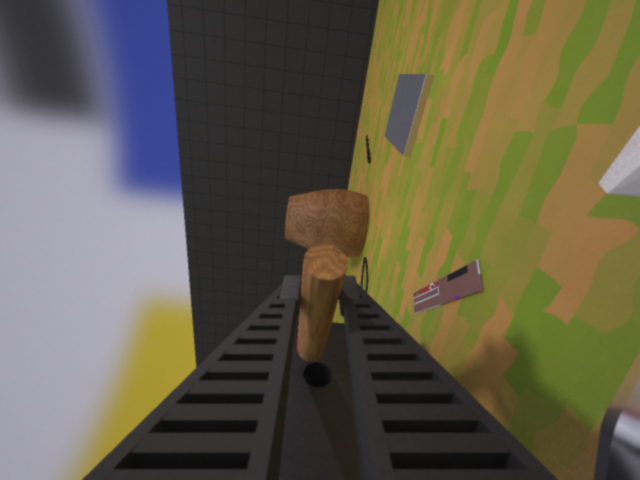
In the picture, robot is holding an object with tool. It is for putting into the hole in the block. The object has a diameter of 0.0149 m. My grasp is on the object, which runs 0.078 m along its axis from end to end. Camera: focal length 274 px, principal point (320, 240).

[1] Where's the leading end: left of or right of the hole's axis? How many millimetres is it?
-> Left, 5.9 mm
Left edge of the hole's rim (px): (303, 371)
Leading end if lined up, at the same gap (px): (319, 360)
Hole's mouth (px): (317, 374)

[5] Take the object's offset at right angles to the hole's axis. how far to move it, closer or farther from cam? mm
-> closer, 7.4 mm

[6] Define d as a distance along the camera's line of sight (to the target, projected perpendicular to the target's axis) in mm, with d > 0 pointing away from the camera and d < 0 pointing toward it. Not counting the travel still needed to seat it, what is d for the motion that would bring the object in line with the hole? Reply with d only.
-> -7.4
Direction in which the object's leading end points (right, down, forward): [-0.09, 0.66, 0.74]
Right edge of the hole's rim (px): (331, 376)

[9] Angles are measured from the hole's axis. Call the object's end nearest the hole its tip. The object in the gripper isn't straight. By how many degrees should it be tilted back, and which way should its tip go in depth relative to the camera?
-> 22°, tip toward the camera

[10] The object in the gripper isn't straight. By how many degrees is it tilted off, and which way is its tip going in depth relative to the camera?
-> 22°, tip away from the camera
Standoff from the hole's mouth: 10.5 mm
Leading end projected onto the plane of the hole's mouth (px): (308, 360)
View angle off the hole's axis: 39 degrees
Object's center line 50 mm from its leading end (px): (318, 302)
